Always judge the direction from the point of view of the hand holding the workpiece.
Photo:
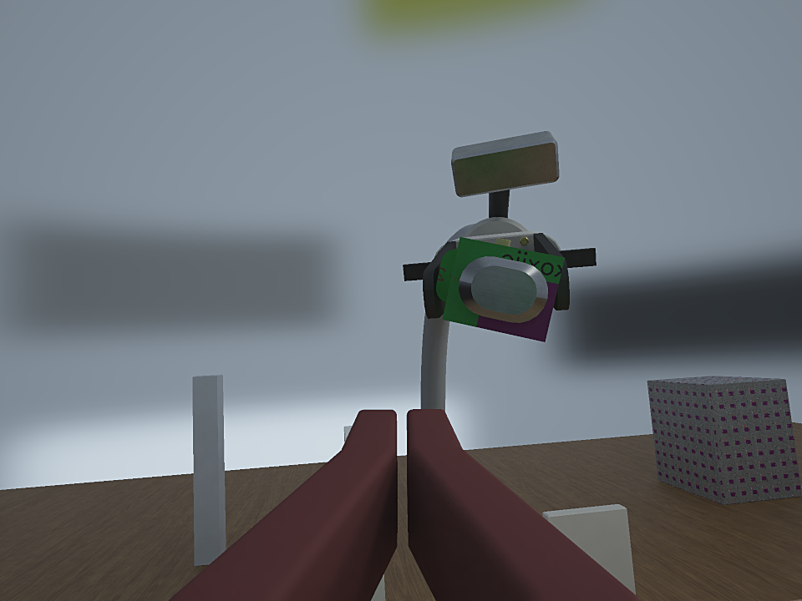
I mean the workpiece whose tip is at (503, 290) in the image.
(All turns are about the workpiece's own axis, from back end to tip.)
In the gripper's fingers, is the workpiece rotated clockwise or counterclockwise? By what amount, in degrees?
counterclockwise, 16 degrees
